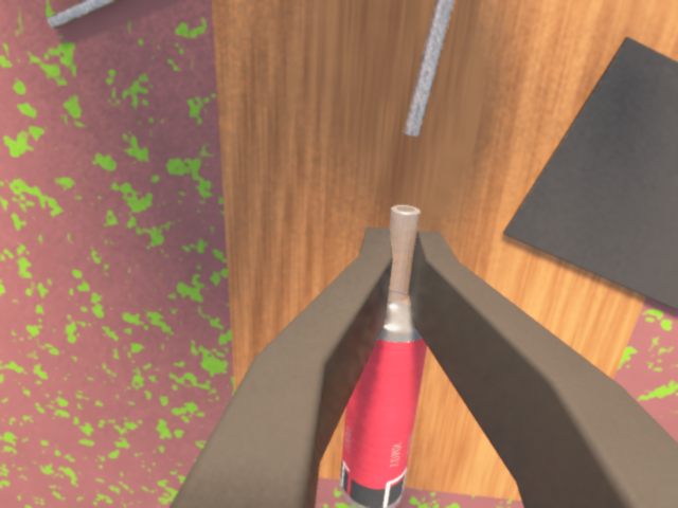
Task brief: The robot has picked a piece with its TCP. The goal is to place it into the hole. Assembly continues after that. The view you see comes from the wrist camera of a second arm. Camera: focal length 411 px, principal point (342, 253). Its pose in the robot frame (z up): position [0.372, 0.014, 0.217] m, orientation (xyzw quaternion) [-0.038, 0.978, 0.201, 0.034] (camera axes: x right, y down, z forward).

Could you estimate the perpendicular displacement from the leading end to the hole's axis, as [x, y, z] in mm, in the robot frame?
[-1.2, 0.0, 0.6]
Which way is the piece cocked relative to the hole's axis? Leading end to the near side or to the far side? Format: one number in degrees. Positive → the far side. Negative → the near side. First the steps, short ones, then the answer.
If it were straight, the piece would be seen about 84° from end-on
It's seen about 79° from end-on
Its back end leans 84 - 79 = 5° to the near side, so its leading end points to the far side
=> +5
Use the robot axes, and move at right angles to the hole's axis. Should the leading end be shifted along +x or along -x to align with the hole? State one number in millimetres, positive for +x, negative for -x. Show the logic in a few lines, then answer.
Move right ≈ 1.3 mm, along [-1.00, 0.00, 0.09]
Move to the far side ≈ -0.5 mm, along [-0.09, 0.01, -1.00]
x: 1.3 × -1.0 + -0.5 × -0.09 = -1.3 mm
=> -1.3
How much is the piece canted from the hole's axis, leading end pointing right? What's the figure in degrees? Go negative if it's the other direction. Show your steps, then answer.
Leading end at (410, 133)
30 mm back along its center line: (440, 19)
If it were straight, that would be at (424, 18)
The difference has a component of 15.3 px right
At about 3.81 px/mm, that's 15.3 / 3.81 = 4.0 mm
Its back end leans asin(4.0 / 30) = 8° that way, so its leading end points left
=> -8
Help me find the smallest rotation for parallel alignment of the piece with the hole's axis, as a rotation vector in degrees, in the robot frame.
[6, 0, 7]
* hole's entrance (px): (405, 209)
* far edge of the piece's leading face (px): (411, 132)
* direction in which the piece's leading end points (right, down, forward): [-0.18, 0.86, 0.48]
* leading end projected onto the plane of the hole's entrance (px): (401, 208)
